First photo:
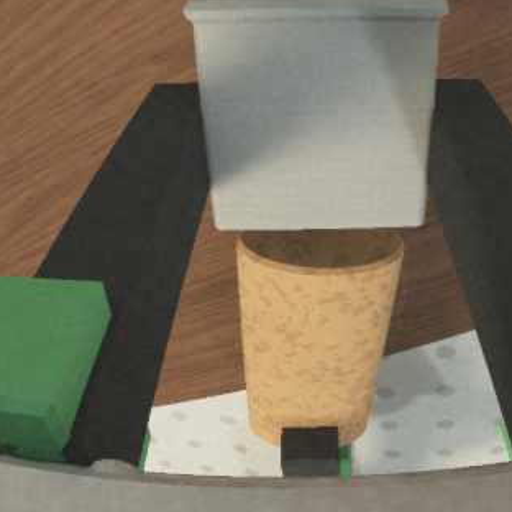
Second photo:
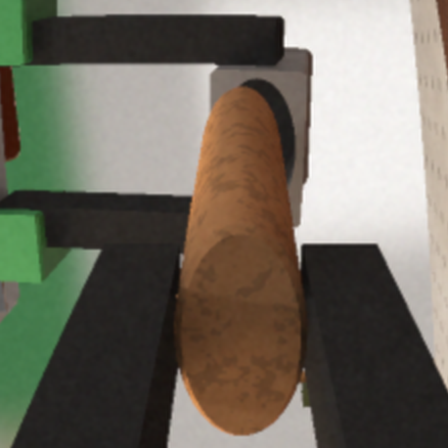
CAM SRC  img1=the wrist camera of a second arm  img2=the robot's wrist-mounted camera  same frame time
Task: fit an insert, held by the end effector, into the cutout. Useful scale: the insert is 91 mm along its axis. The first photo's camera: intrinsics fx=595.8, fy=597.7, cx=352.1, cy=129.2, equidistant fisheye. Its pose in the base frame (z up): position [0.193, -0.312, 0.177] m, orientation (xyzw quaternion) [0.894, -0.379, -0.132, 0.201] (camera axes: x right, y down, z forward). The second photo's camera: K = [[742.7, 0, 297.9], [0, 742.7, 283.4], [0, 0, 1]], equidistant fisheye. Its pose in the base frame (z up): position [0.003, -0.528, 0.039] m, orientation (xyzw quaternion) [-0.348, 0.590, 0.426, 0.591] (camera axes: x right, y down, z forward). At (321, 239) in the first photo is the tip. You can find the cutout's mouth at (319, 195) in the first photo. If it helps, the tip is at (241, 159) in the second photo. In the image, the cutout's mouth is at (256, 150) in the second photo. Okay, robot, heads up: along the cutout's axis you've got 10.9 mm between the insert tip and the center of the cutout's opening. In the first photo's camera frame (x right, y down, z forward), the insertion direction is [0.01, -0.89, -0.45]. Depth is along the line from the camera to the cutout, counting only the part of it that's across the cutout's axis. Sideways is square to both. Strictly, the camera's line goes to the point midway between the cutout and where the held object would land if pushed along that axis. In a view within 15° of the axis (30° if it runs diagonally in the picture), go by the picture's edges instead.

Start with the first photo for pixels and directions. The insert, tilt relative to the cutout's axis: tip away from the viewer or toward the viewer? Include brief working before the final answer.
Tip at (321, 239)
50 mm back along its center line: (312, 359)
If it were straight, that would be at (324, 372)
The difference has a component of 12.5 px away from the viewer
At about 2.51 px/mm, that's 12.5 / 2.51 = 5.0 mm
Its tail end leans asin(5.0 / 50) = 6° that way, so its tip points toward the viewer
So: Toward

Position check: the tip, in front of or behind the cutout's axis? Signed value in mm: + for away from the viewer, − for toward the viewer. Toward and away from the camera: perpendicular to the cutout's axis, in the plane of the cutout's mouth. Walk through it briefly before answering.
The first photo: tip at (321, 239), cutout at (319, 195)
The second photo: tip at (241, 159), cutout at (256, 150)
Let g be the gap along the axis, d the offset away from the first photo's camera, and s the offset to the right in the first photo
s ≈ 0.3 mm
In the first photo it looks 10.9 mm out along the axis: 0.84 g - 0.55 d = 10.9
In the second photo it looks -3.2 mm across the axis (right is positive): 0.96 d - 0.29 s = -3.2
Solving: g = 10.9 mm, d = -3.2 mm
So: -3.2

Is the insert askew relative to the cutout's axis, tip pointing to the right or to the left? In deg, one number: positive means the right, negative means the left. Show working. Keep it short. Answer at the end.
Tip at (321, 239)
50 mm back along its center line: (312, 359)
If it were straight, that would be at (324, 372)
The difference has a component of 11.7 px to the left
At about 3.37 px/mm, that's 11.7 / 3.37 = 3.5 mm
Its tail end leans asin(3.5 / 50) = 4° that way, so its tip points to the right
So: 4

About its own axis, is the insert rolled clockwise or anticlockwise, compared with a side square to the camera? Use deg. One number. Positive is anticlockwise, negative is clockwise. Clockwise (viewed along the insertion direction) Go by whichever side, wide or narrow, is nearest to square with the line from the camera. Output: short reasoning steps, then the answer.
Across its tip, its midline runs from (242, 236) to (398, 241)
Square to the camera, that would run from (243, 233) to (399, 245)
So it's rolled about 4° clockwise
So: -4
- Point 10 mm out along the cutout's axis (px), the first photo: (319, 228)
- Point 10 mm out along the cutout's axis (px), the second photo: (253, 159)
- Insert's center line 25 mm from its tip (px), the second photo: (240, 192)
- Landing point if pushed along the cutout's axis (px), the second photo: (244, 149)
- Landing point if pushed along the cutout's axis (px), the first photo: (320, 202)

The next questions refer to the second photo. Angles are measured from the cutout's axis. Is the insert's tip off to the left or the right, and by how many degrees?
The left, 7°

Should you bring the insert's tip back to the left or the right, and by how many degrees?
The right, 7°

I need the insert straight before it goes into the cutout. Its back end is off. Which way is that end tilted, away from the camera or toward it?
Away from the camera.
